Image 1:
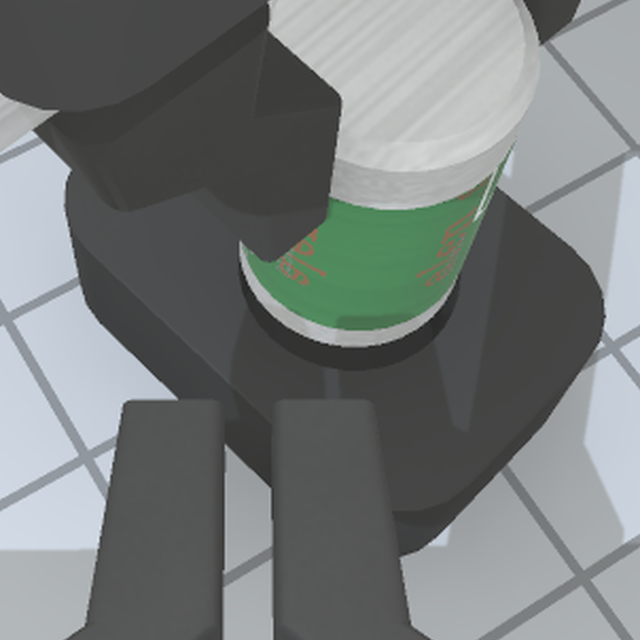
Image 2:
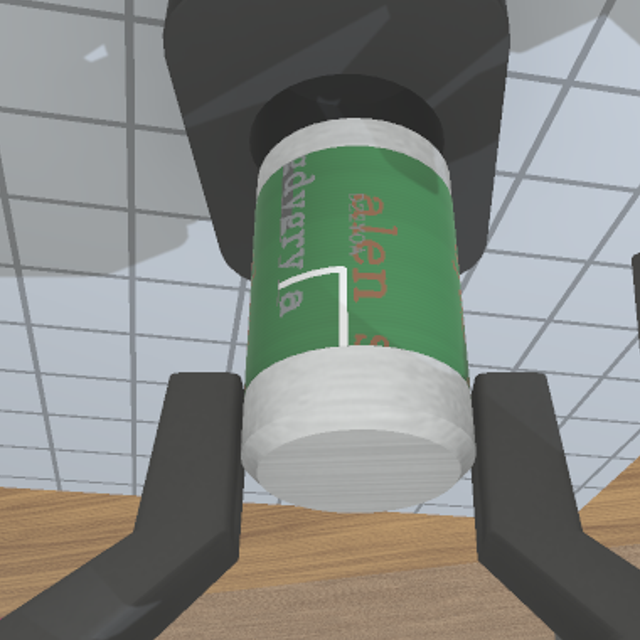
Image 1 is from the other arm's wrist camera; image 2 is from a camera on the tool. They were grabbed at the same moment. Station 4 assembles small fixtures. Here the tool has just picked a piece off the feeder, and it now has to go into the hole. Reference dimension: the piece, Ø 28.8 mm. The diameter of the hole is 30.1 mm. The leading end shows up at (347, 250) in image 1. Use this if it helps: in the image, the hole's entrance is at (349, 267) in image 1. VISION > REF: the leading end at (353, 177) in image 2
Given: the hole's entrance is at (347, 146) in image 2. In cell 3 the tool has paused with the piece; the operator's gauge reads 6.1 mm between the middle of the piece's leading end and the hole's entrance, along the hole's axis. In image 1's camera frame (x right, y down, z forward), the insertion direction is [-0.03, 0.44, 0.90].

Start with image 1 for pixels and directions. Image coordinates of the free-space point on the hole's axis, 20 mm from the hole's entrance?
(365, 194)
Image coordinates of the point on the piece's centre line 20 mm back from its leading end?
(365, 175)
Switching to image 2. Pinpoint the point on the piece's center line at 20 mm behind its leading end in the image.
(355, 285)
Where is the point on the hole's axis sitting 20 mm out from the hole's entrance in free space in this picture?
(347, 251)
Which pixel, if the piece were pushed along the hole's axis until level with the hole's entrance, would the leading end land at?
(353, 147)
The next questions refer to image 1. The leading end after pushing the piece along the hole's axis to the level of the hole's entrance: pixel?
(343, 271)
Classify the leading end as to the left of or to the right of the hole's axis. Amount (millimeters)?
0.7 mm left
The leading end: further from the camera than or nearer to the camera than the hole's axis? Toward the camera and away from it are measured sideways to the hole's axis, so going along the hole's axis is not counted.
Nearer
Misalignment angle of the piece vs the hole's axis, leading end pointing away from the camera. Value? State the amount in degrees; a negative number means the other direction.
0.9
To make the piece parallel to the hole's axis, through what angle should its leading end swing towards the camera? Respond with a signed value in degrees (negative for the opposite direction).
0.9
